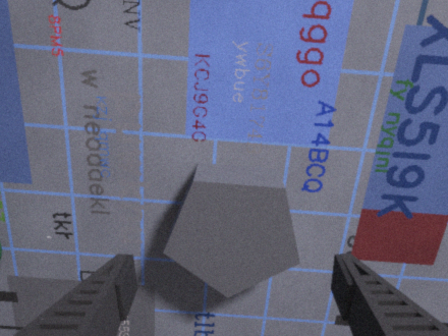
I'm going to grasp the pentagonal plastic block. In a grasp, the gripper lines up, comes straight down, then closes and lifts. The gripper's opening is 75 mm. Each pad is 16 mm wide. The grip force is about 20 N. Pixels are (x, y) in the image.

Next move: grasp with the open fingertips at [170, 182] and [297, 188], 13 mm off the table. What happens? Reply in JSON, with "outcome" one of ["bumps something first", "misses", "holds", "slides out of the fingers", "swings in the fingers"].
{"outcome": "holds"}
